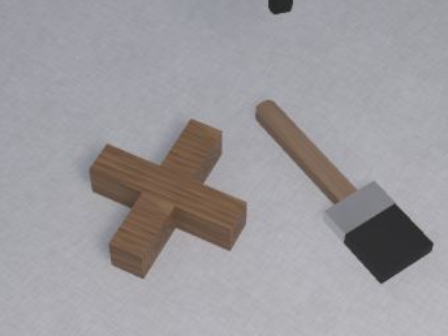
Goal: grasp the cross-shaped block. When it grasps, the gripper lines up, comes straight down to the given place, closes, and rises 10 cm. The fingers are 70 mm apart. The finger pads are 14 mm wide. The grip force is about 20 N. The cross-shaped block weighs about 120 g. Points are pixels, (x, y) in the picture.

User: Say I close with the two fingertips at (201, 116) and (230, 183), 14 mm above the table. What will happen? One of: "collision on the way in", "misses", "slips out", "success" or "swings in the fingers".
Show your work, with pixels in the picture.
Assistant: Way in: clear.
The fingers overlap it by 16 mm from their tips.
They meet a corner or a slope.
That's too steep for friction to hold.
Answer: slips out
